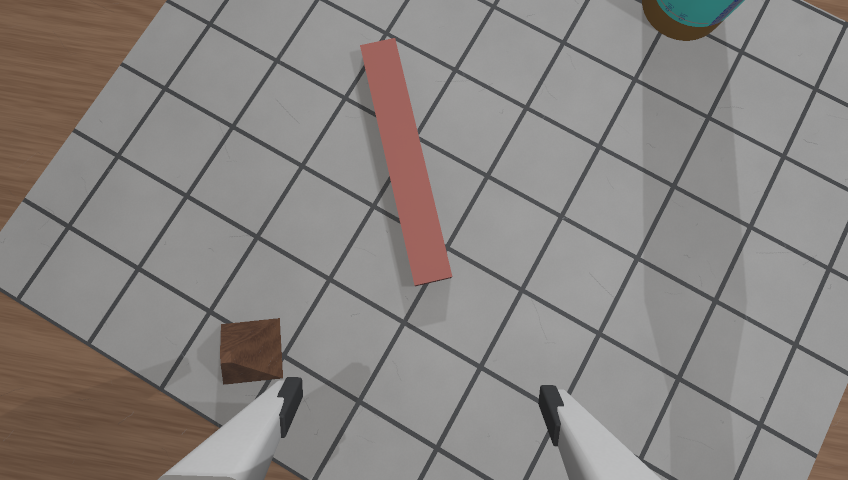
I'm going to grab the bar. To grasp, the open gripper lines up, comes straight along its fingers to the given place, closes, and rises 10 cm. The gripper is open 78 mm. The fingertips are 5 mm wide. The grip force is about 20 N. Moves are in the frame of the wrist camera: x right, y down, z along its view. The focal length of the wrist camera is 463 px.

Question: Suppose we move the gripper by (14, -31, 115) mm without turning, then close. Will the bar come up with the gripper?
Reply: Yes.
